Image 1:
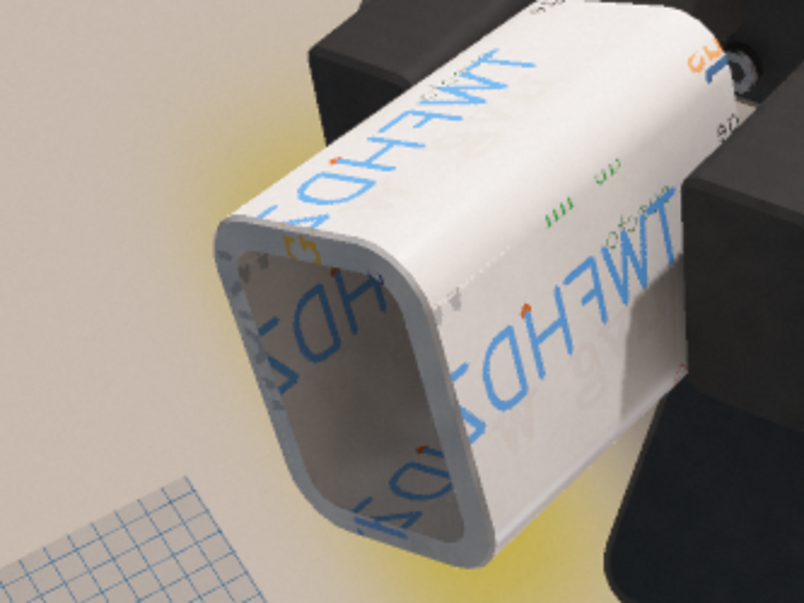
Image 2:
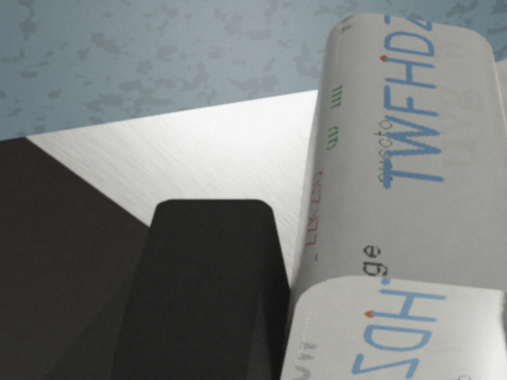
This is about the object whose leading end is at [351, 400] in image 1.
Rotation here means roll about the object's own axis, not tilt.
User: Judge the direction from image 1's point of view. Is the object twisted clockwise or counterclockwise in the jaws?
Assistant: counterclockwise
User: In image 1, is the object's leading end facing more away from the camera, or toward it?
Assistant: toward
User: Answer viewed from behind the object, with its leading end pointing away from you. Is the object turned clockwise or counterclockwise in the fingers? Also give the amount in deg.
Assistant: clockwise, 12°
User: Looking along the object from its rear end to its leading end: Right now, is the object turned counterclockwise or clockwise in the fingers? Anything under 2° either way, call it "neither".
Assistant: clockwise
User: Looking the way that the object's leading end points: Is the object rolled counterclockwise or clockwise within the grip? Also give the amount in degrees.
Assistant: clockwise, 12°
